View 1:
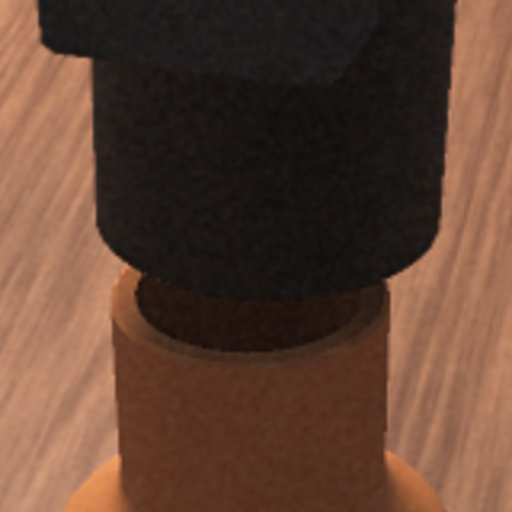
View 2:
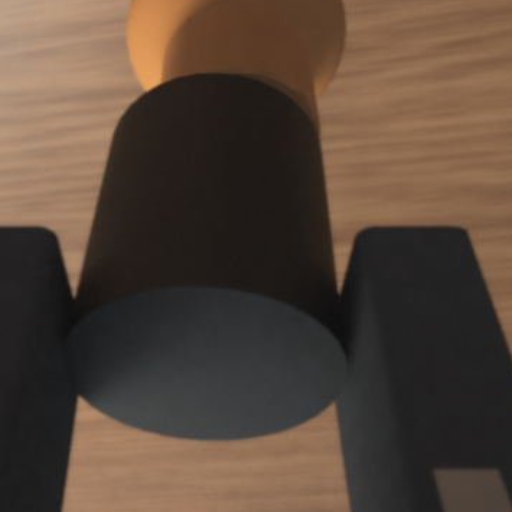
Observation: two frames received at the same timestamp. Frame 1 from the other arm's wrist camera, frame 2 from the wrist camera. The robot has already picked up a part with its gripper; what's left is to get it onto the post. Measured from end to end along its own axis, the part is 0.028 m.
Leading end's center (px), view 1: [267, 218]
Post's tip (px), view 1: [249, 291]
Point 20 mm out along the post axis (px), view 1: [246, 15]
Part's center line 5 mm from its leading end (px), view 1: [269, 150]
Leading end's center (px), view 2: [215, 163]
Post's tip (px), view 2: [237, 141]
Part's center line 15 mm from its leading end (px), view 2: [210, 262]
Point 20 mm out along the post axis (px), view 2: [239, 271]
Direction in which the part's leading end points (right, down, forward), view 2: [0.05, -0.74, 0.67]
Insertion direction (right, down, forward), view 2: [0.02, -0.75, 0.66]
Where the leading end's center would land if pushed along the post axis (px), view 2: [216, 138]
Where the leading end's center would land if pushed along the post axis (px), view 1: [268, 275]
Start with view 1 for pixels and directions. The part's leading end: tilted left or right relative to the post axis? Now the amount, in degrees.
1° left
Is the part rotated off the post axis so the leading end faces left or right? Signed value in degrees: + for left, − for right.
1
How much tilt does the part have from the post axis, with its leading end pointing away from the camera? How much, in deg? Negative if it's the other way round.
-1
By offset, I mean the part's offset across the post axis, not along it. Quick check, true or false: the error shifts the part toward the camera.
False
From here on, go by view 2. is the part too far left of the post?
yes
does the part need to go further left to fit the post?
no
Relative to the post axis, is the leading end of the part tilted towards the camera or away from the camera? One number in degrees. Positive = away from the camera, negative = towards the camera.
1
